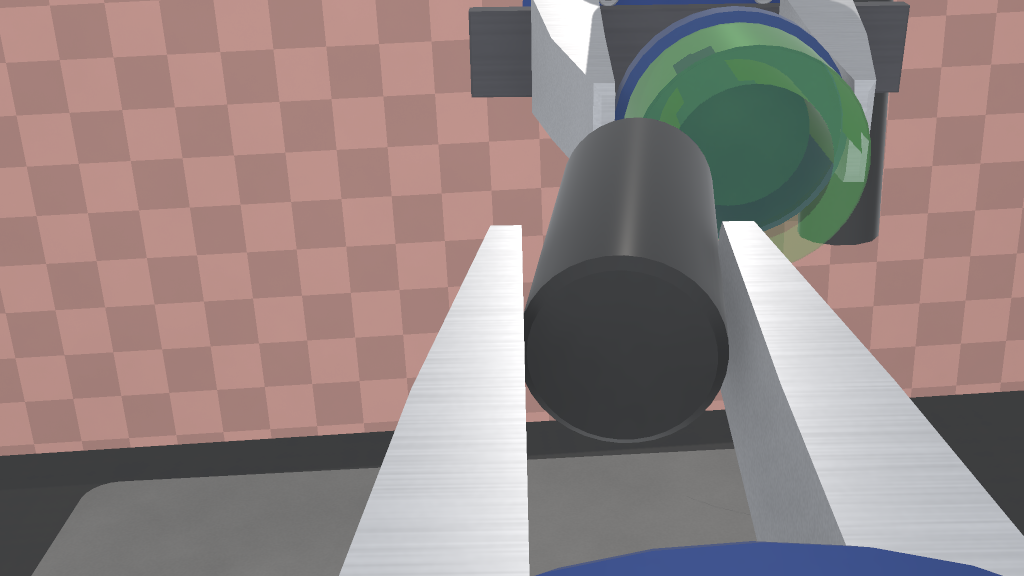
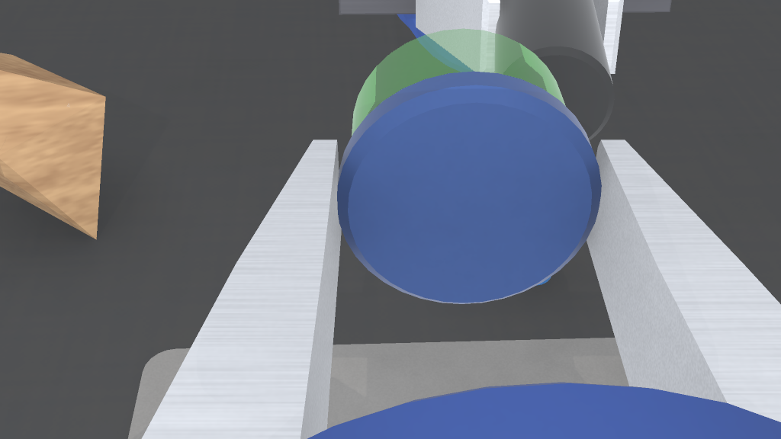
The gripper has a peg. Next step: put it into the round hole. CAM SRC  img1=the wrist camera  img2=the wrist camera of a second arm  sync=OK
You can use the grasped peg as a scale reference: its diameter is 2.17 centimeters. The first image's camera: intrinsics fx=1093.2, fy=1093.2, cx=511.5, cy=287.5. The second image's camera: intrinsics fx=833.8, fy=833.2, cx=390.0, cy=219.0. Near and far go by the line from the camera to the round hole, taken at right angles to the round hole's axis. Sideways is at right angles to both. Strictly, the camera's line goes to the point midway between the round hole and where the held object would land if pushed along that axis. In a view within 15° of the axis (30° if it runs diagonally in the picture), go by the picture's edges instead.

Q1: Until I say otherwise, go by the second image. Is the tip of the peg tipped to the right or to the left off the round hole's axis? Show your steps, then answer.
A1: Tip at x=553, y=104
50 mm back along its center line: x=543, y=2
If it were straight, that would be at x=519, y=2
The difference has a component of 23.6 px to the right
At about 4.44 px/mm, that's 23.6 / 4.44 = 5.3 mm
Its back end leans asin(5.3 / 50) = 6° that way, so its tip points to the left
So: left
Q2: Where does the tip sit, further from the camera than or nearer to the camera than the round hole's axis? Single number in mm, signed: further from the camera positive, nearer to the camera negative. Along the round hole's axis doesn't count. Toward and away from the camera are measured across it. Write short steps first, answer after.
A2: The second image: tip at x=553, y=104, round hole at x=458, y=127
The first image: tip at x=636, y=188, round hole at x=750, y=165
Let g be the gap along the axis, d the offset away from the second image's camera, and s the offset to the right in the second image
s ≈ 17.2 mm
In the second image it looks 1.7 mm out along the axis: 0.49 g - 0.86 d + 0.1 s = 1.7
In the first image it looks -5.2 mm out along the axis: 0.36 g + 0.63 d - 0.69 s = -5.2
Solving: g = 9.3 mm, d = 5.3 mm
So: 5.3
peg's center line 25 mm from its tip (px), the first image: x=630, y=253
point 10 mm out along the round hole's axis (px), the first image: x=762, y=186
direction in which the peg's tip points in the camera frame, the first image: [0.13, -0.41, 0.90]
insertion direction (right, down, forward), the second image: [0.00, 0.58, -0.81]
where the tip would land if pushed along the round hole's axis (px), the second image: x=562, y=129
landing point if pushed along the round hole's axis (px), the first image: x=632, y=168
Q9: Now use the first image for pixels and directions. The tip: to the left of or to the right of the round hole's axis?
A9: left
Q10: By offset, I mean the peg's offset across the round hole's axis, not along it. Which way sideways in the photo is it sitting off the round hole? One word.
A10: left
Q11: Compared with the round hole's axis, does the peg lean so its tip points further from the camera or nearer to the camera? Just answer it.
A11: further
